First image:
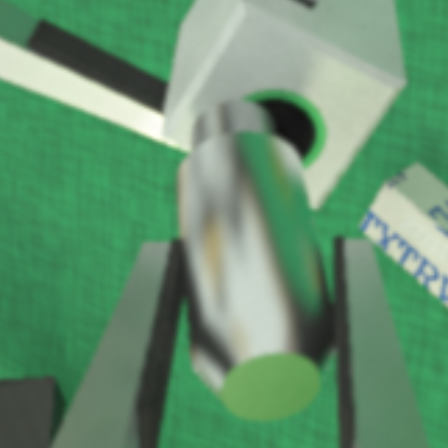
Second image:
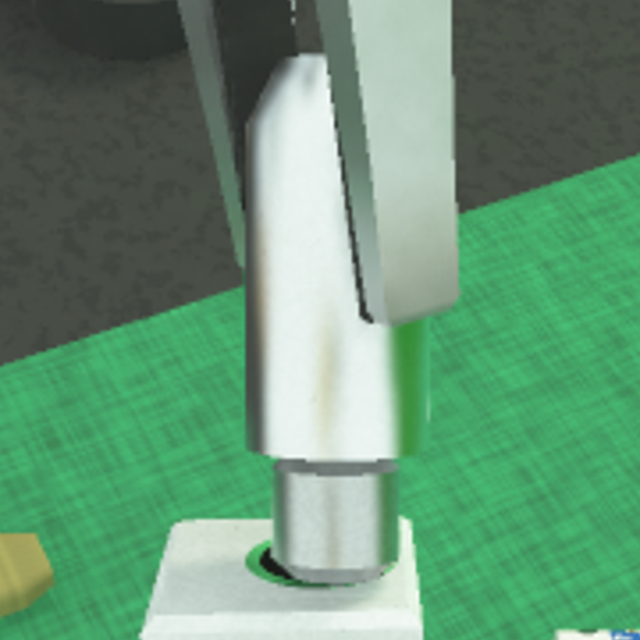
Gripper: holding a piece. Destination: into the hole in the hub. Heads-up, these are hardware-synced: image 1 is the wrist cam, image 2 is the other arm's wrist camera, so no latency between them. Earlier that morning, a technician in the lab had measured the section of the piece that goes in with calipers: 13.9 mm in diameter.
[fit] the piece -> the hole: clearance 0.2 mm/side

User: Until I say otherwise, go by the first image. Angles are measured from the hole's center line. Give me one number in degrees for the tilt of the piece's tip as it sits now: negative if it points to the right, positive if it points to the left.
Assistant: +8.6°
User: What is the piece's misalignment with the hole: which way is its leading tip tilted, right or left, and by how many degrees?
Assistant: Left, 8.6 degrees
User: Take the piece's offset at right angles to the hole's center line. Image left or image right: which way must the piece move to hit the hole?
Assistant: Image right
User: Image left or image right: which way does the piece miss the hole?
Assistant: Image left
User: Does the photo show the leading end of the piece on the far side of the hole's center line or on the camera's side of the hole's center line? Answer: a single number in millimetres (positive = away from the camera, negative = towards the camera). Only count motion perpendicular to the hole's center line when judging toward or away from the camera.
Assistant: -1.6
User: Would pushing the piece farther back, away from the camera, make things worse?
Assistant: No
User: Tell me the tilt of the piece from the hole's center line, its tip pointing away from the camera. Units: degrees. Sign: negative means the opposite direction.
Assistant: -6.0
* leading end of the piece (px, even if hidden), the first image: [231, 126]
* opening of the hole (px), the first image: [274, 134]
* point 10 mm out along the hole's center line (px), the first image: [273, 167]
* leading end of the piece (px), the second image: [335, 574]
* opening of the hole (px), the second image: [321, 558]
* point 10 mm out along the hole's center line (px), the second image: [319, 474]
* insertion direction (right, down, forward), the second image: [0.01, 0.95, 0.30]
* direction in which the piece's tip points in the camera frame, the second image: [-0.01, 0.99, 0.13]
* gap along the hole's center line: 1.0 mm
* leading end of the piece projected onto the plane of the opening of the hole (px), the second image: [335, 582]
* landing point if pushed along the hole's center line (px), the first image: [232, 123]
